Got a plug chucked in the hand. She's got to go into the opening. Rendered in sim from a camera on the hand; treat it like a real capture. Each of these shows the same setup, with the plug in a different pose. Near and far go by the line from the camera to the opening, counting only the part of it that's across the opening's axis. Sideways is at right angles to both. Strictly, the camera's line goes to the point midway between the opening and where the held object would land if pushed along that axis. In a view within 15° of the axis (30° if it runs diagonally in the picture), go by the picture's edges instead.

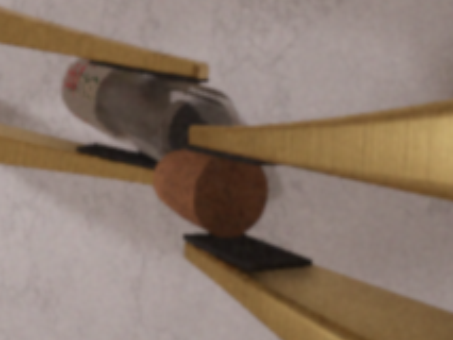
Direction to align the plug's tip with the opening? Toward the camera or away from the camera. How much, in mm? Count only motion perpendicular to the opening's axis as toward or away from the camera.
Away, 1.0 mm
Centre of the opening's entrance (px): [201, 132]
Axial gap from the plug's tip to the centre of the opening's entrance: 3.0 mm

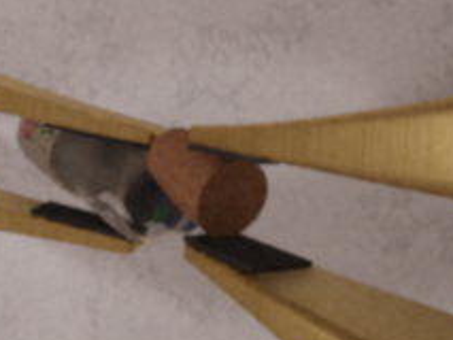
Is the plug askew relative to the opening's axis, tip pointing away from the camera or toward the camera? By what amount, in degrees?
Toward, 6.9°
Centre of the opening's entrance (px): [156, 202]
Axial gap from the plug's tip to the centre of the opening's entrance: 2.0 mm

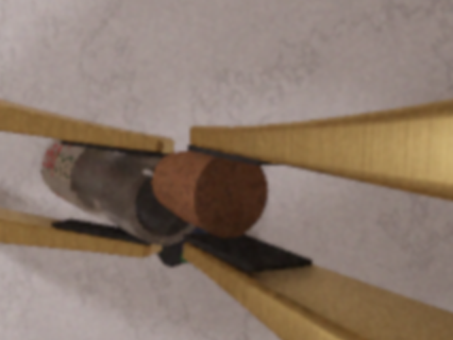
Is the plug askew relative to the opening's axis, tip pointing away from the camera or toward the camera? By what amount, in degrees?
Toward, 0.2°
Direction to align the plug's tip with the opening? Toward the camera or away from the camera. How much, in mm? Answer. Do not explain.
Away, 6.3 mm
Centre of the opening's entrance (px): [166, 203]
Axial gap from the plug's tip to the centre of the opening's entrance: 15.2 mm

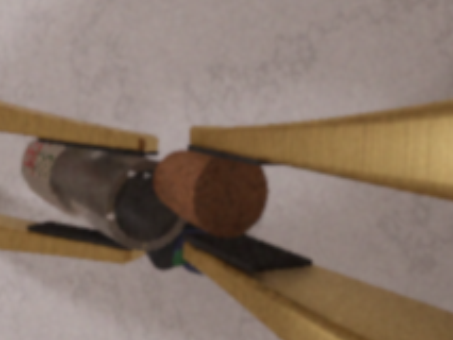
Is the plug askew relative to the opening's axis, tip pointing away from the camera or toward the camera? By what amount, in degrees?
Away, 0.2°
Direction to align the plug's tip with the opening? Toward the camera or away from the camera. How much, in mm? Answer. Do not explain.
Toward, 5.9 mm
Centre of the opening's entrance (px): [148, 206]
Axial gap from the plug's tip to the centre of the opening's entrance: 1.6 mm

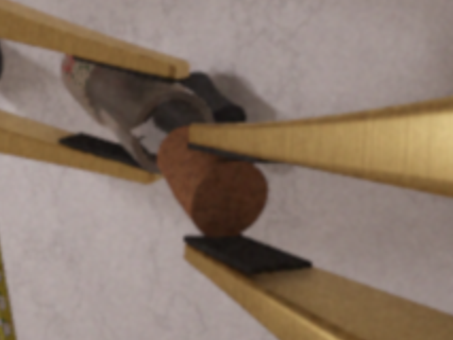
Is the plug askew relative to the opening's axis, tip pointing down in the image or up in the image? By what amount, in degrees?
Up, 5.3°
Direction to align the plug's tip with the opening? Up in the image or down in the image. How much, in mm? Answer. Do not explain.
Up, 3.0 mm
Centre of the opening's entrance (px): [173, 133]
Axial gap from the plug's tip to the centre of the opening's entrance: 10.7 mm

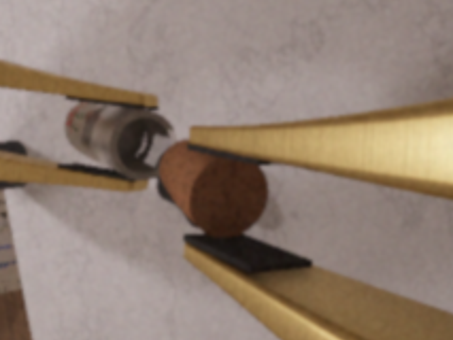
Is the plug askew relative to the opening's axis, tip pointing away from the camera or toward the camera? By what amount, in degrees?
Toward, 4.7°
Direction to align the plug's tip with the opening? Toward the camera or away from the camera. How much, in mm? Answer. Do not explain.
Away, 5.3 mm
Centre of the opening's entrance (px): [144, 145]
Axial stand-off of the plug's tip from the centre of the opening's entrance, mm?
Can't tell exactly at this size: probably 45 to 76 mm. A closer look would settle it.

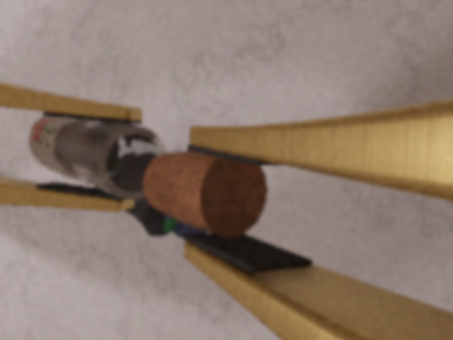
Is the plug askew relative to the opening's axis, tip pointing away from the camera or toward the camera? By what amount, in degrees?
Toward, 7.6°
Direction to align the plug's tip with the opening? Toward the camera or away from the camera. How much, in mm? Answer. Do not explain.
Away, 10.4 mm
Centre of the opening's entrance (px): [134, 163]
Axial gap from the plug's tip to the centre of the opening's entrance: 54.3 mm

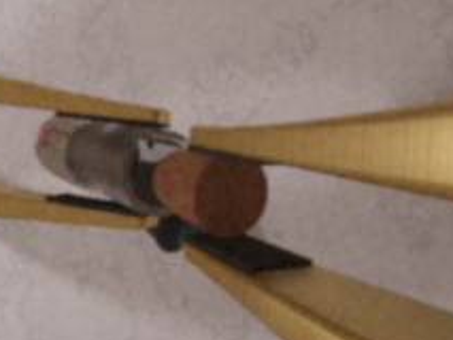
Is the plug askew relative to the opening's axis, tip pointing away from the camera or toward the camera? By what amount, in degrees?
0.0°
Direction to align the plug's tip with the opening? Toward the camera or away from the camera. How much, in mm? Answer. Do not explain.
0.0 mm
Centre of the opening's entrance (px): [162, 173]
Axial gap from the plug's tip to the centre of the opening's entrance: 12.7 mm
